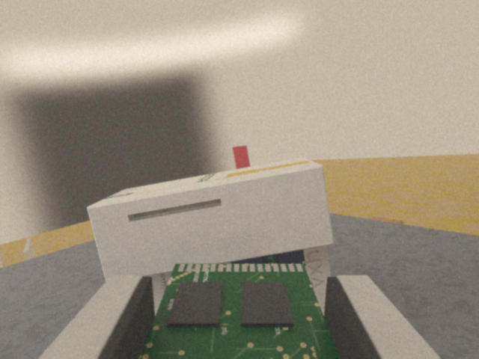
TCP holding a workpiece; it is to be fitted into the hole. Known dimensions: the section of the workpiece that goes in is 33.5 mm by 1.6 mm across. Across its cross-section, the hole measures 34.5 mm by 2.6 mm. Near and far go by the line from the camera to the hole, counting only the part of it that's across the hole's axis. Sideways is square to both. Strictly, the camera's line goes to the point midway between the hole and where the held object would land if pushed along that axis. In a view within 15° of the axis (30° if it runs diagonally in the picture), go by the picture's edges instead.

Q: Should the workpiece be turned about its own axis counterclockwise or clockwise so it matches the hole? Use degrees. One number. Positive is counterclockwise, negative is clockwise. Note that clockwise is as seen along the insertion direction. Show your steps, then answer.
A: Across its leading end, its midline runs from x=175, y=265 to x=303, y=265
Matched to the hole, that would run from x=177, y=275 to x=302, y=255
So it's rolled about 10° clockwise
So: +10
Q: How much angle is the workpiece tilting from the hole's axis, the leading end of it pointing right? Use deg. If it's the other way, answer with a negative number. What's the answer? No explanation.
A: -3
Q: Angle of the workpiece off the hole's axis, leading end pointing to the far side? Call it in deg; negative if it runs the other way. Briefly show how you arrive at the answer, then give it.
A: Leading end at x=239, y=265
20 mm back along its center line: x=239, y=318
If it were straight, that would be at x=238, y=307
The difference has a component of 10.2 px to the far side
At about 4.7 px/mm, that's 10.2 / 4.7 = 2.2 mm
Its tail end leans asin(2.2 / 20) = 6° that way, so its leading end points to the near side
So: -6
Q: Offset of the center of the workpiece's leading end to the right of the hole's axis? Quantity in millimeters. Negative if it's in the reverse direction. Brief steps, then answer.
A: Leading end at x=239, y=265, hole at x=174, y=210
Gap along the axis ≈ 32.8 mm
Pushed straight in, it lands at x=239, y=228
Its miss has a component of 67.5 px right
Scale that way ≈ 2.74 px/mm
Offset = 67.5 / 2.74 = 24.6 mm
So: +24.6
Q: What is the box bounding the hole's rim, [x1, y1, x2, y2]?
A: [127, 198, 221, 221]
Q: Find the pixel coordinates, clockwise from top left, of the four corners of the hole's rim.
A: x=127, y=215, x=220, y=198, x=221, y=205, x=129, y=221
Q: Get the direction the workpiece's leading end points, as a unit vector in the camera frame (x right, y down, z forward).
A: [0.00, -0.26, 0.97]
